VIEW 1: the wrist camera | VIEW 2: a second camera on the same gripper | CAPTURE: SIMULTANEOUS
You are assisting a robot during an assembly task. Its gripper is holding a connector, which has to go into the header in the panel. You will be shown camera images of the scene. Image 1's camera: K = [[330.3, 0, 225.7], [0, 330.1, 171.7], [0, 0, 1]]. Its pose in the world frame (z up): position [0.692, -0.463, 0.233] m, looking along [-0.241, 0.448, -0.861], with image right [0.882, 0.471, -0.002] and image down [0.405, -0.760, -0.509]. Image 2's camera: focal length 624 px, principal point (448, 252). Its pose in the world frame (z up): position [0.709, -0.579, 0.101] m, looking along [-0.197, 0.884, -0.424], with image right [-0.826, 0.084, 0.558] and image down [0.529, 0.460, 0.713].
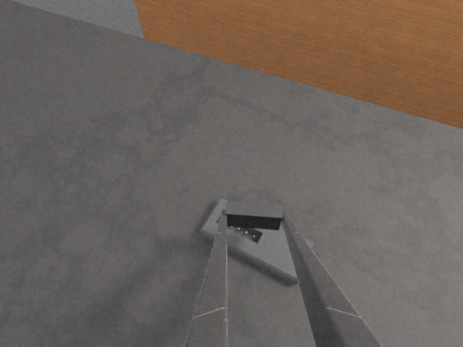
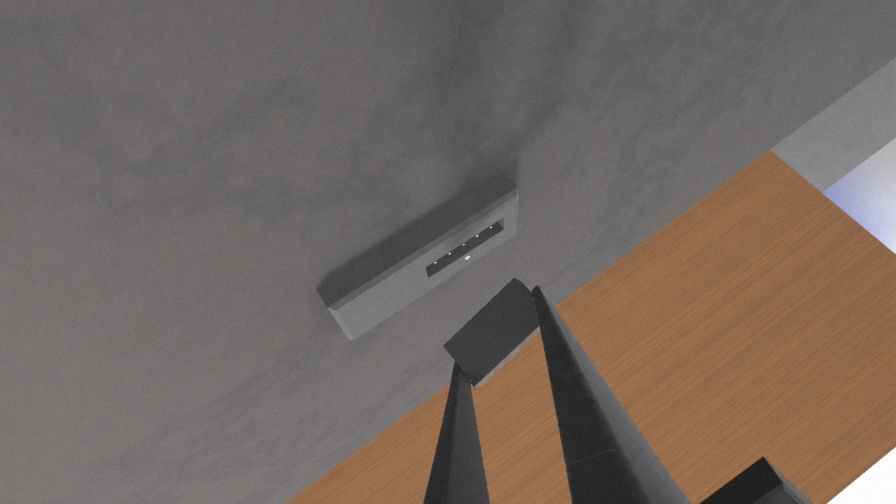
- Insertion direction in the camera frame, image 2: [-0.56, -0.71, 0.42]
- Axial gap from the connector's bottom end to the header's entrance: 23.8 mm
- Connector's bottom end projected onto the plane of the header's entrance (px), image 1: (251, 235)
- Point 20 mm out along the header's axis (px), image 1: (239, 216)
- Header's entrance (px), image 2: (465, 247)
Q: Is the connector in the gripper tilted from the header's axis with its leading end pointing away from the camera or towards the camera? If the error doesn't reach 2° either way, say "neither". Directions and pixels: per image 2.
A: Towards
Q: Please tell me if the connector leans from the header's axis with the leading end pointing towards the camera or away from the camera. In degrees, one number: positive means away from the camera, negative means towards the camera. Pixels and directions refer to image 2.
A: -5
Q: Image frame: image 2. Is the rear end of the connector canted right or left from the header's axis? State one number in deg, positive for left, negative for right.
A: -4
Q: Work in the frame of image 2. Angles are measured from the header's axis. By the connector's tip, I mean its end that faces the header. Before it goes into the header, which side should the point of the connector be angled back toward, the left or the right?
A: It should be angled back toward the right.
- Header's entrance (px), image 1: (239, 227)
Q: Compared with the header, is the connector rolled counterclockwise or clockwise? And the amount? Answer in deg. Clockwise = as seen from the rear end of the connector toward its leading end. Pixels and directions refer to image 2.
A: Counterclockwise, 22°
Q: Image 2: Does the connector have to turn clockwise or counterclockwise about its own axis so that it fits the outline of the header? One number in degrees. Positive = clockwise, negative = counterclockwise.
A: +22
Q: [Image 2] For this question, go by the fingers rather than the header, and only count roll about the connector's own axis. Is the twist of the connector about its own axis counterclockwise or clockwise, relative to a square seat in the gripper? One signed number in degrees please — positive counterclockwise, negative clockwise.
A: -6
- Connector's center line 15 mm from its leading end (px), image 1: (254, 210)
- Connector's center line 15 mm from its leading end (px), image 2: (511, 346)
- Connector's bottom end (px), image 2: (481, 312)
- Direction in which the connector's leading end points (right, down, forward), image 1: [0.04, 0.59, 0.80]
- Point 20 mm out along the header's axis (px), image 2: (499, 289)
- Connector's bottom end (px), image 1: (253, 222)
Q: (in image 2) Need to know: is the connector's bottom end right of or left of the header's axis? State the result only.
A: Left
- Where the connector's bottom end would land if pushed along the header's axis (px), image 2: (442, 261)
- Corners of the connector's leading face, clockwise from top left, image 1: (228, 214), (279, 218), (279, 230), (227, 226)
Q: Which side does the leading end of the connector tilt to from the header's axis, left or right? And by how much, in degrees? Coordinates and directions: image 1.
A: Right, 3°
